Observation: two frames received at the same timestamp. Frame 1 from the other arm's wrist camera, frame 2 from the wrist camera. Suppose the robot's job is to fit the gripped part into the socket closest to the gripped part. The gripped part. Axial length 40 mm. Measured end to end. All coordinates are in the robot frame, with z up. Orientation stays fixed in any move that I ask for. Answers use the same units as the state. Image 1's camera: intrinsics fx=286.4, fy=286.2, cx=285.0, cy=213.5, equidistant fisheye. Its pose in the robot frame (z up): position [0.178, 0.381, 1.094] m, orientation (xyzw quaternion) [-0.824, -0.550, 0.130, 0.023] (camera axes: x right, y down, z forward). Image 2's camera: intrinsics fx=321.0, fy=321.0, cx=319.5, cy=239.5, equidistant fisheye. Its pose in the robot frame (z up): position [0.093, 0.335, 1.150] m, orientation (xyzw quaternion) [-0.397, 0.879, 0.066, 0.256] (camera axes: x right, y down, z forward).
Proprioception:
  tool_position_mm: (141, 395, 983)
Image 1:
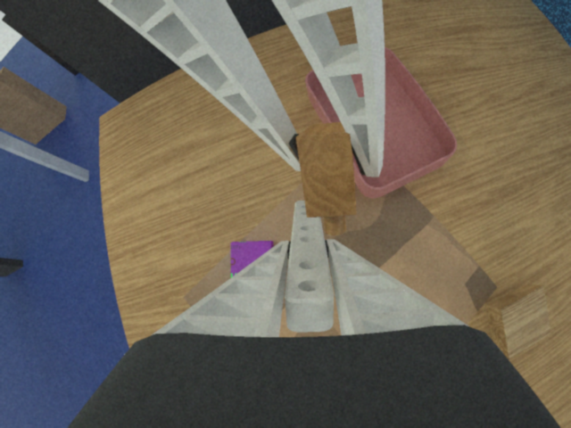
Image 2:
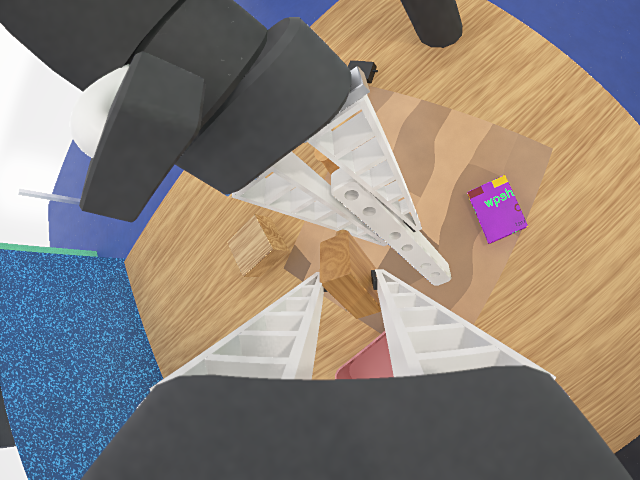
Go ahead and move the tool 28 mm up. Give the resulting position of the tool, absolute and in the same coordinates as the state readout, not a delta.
(141, 395, 1011)
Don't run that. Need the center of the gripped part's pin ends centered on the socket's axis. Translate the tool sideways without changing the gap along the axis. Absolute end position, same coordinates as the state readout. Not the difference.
(139, 383, 988)
